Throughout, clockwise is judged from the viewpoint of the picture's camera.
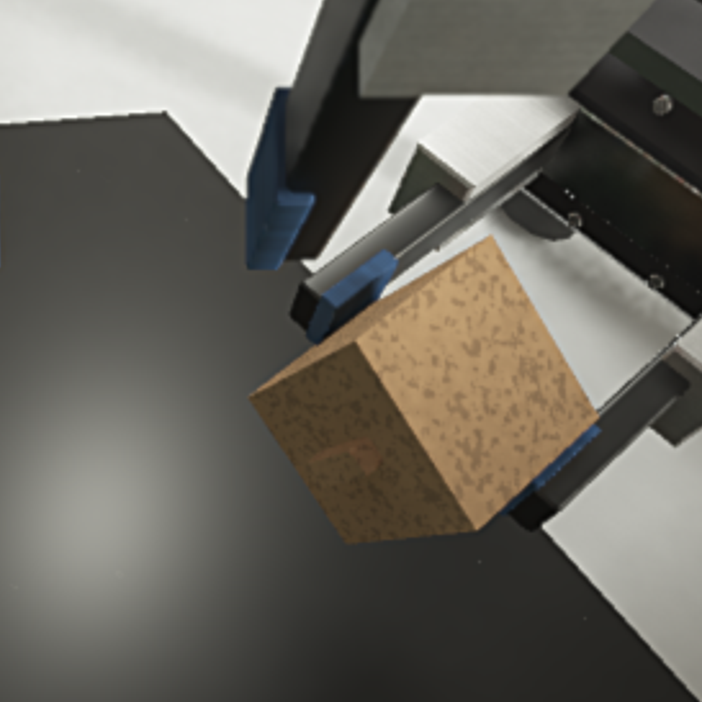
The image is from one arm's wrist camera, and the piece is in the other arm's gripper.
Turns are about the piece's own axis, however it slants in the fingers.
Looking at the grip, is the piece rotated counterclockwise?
No

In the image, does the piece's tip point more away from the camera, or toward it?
Toward
